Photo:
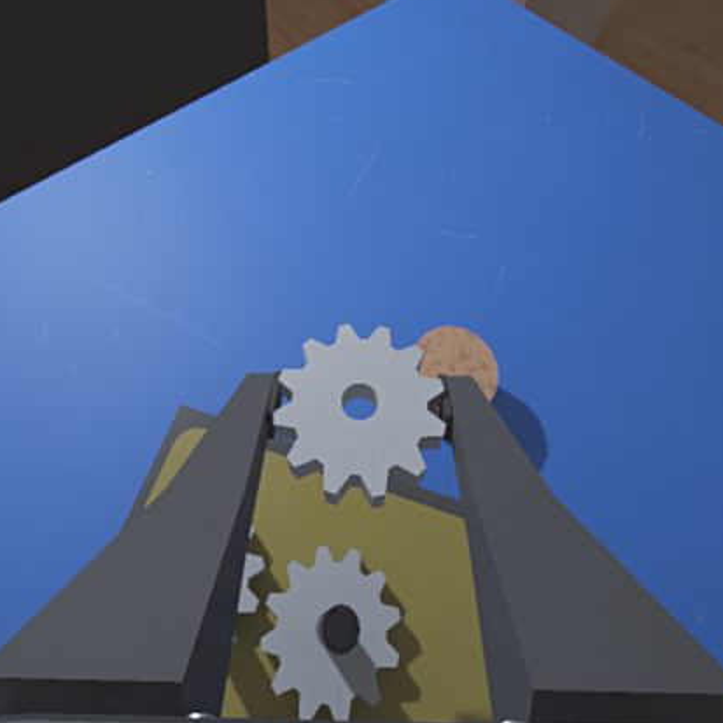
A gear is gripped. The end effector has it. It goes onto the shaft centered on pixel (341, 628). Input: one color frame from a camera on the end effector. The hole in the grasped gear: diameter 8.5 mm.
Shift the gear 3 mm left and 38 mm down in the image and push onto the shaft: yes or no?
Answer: No. Tilt the gear's tail end 4° right and 7° down in the image, pivoting on its leading end. Then make that move, and guide it straight on.
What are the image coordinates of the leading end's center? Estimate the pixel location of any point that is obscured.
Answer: (359, 415)
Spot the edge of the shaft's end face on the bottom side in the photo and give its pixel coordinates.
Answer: (341, 646)
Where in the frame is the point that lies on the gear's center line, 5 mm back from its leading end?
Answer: (359, 406)
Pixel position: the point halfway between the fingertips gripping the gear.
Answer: (359, 384)
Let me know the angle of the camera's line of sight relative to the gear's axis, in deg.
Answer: 22
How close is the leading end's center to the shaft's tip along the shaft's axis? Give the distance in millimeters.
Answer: Can't tell exactly when looking along the axis: roughly 0 to 15 mm. A side view would help.
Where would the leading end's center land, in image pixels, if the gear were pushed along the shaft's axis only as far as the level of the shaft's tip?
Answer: (356, 429)
